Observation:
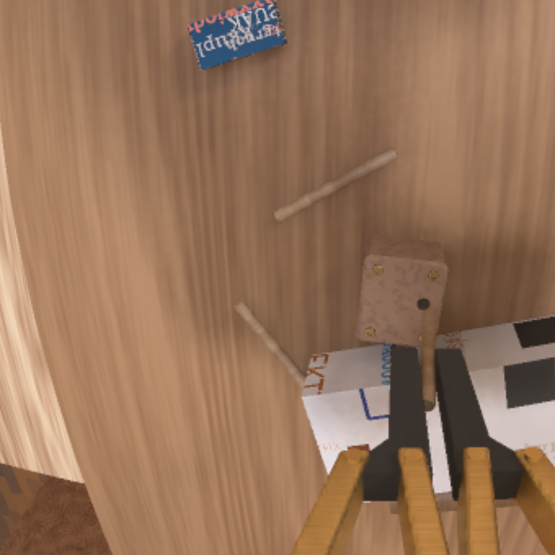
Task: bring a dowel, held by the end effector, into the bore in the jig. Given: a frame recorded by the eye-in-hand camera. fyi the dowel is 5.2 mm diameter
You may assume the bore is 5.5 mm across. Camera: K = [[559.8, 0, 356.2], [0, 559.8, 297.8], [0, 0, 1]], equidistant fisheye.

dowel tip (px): (428, 314)
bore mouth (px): (423, 304)
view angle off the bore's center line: 27 degrees
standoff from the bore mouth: 9 mm
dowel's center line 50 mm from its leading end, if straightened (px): (436, 388)
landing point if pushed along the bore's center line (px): (427, 304)

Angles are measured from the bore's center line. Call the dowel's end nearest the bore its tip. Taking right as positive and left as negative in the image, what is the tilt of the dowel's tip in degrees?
3°

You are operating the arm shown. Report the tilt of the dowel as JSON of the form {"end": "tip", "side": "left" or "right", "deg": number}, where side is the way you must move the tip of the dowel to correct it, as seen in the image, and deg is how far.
{"end": "tip", "side": "left", "deg": 3}
